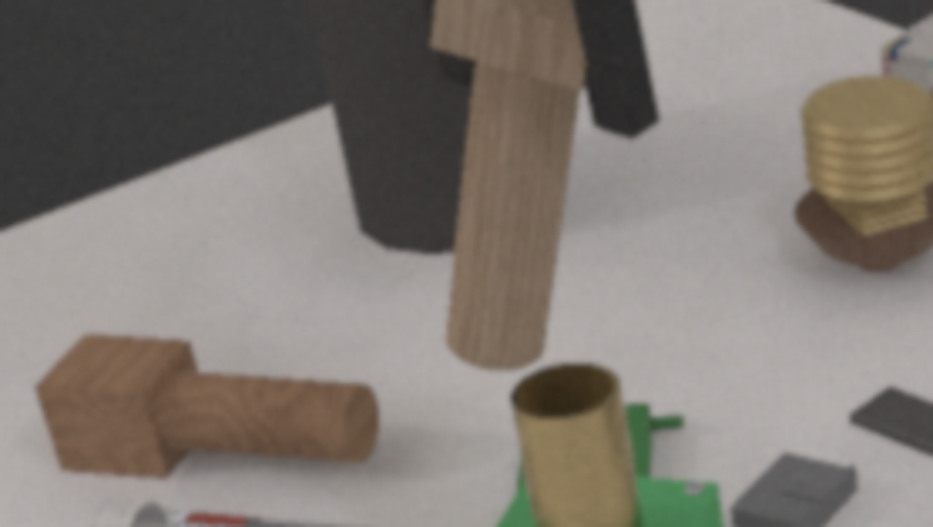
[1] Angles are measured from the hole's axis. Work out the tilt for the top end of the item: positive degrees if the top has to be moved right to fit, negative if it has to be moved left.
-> -15°
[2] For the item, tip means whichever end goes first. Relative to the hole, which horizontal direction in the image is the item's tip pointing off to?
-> Left
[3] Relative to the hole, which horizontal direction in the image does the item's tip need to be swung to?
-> Right
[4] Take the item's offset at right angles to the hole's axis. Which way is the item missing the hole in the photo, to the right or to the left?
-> It's missing it to the left.
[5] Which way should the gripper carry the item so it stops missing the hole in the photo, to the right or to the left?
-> It should carry it to the right.
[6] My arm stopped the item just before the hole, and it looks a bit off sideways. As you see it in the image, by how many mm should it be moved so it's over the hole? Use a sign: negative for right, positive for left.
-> -16.4 mm
